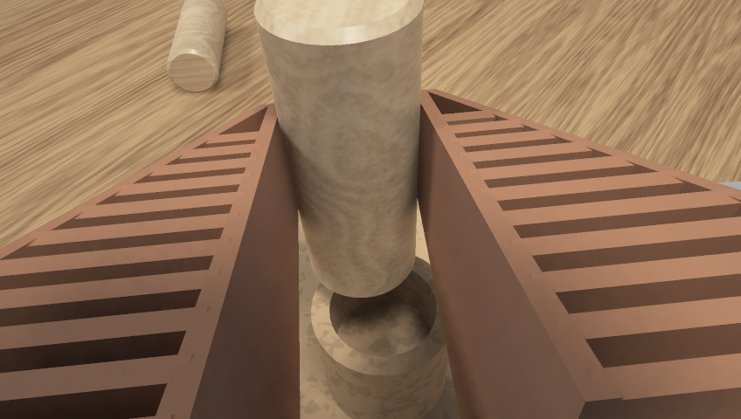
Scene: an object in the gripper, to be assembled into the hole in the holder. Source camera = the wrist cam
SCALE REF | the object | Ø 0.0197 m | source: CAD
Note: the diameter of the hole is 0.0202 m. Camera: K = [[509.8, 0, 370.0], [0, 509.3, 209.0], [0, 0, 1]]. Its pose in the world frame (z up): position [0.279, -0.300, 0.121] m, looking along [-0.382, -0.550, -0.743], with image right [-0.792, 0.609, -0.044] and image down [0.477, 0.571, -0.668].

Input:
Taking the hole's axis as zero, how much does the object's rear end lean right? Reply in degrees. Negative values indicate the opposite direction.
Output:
0
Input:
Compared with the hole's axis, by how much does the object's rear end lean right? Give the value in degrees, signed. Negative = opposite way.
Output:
0
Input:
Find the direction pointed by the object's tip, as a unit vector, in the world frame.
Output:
[0.00, 0.00, -1.00]
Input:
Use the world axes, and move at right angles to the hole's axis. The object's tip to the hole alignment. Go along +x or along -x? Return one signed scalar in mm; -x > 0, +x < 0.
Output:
-1.6
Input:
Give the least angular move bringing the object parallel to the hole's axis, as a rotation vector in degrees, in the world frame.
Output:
[0, 0, 0]
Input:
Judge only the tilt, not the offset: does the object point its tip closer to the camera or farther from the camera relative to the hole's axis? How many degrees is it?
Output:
0 deg
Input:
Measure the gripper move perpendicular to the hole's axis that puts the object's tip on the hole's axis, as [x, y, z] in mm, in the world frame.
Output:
[1.6, 7.8, 0.0]
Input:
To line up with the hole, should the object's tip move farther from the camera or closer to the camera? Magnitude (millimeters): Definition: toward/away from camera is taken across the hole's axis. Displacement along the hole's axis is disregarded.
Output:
Closer, 7.3 mm
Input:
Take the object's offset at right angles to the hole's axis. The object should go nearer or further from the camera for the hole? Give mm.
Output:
Nearer, 7.3 mm.
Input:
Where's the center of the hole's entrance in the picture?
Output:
(382, 306)
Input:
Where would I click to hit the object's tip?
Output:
(363, 256)
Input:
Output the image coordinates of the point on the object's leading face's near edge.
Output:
(365, 295)
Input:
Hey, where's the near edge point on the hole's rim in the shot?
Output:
(386, 356)
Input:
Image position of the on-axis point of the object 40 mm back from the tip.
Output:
(345, 73)
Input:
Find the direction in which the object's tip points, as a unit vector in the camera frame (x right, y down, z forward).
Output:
[0.05, 0.67, 0.74]
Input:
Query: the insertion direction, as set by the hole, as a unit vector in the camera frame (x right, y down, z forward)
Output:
[0.04, 0.67, 0.74]
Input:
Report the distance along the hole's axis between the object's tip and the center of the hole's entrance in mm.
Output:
6.4 mm
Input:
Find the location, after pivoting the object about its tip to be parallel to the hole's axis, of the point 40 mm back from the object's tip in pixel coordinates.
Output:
(346, 73)
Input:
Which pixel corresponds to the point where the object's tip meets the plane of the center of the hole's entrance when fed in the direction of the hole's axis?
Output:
(364, 275)
